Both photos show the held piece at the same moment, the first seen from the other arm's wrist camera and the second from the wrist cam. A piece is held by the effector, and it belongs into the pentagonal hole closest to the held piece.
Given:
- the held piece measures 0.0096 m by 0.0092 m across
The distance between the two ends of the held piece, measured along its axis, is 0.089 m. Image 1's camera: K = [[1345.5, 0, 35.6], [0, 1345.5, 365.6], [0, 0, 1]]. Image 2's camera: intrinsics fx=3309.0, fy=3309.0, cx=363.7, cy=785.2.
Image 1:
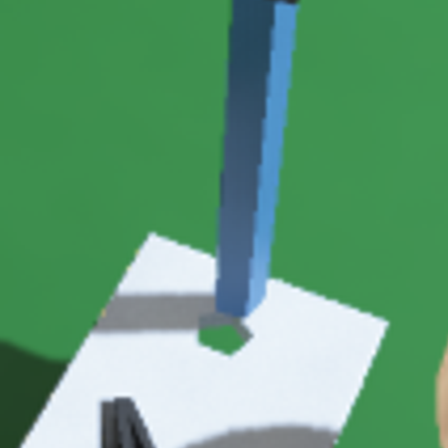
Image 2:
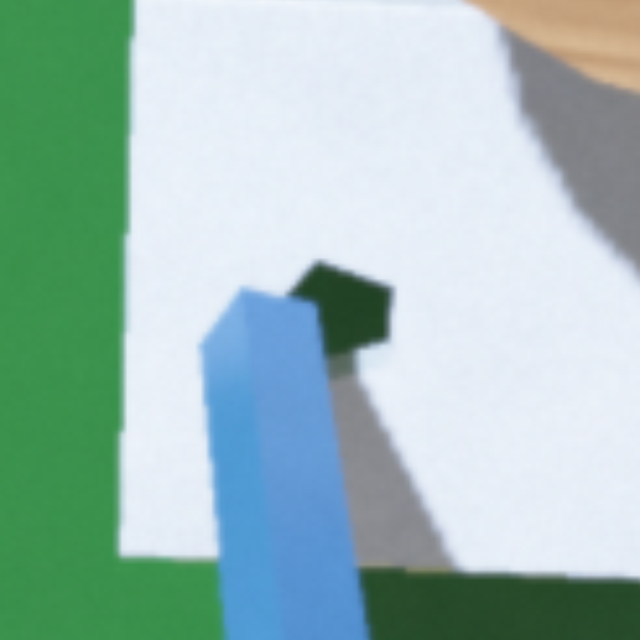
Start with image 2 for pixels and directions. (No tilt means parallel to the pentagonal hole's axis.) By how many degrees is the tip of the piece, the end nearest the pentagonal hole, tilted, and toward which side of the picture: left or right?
3.6° to the left
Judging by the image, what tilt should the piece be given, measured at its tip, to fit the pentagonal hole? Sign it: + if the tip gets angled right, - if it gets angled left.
3.6°
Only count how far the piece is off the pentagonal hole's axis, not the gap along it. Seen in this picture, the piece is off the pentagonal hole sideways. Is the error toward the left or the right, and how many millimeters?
Toward the left, 5.6 mm
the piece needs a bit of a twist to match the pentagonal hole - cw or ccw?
cw
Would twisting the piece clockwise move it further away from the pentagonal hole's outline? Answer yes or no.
No
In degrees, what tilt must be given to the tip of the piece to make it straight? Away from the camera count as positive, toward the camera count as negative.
+4.0°
